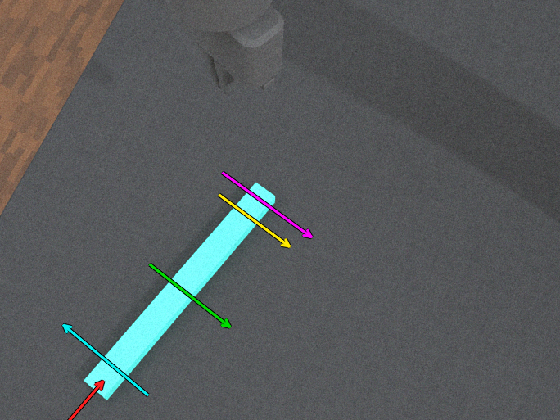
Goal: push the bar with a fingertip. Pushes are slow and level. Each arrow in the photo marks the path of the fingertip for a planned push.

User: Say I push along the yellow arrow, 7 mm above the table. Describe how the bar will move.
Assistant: It slides, and turns clockwise by about 25° (seen from above).
